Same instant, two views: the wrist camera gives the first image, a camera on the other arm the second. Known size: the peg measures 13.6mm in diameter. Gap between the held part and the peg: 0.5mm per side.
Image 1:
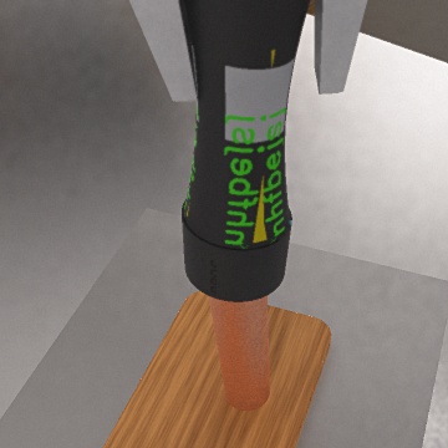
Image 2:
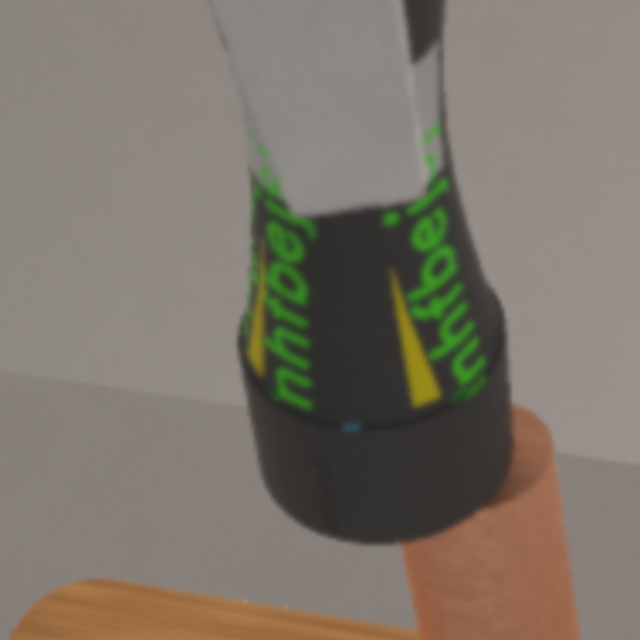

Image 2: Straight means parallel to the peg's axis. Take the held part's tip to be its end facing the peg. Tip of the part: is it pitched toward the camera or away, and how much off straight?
Away, 6°

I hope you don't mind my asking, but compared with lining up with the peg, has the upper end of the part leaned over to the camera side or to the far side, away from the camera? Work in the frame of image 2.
Camera side

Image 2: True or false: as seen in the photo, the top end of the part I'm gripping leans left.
False

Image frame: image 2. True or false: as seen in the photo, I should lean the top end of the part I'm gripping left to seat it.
True
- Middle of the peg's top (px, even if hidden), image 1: (233, 250)
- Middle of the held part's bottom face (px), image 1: (235, 267)
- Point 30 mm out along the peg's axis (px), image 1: (220, 116)
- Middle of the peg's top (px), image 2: (468, 453)
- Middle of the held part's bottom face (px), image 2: (387, 451)
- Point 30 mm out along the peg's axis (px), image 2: (413, 137)
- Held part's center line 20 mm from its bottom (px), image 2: (363, 263)
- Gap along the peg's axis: 0.0015 m
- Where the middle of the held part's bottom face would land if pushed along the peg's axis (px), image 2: (390, 465)
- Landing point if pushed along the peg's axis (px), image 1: (235, 272)
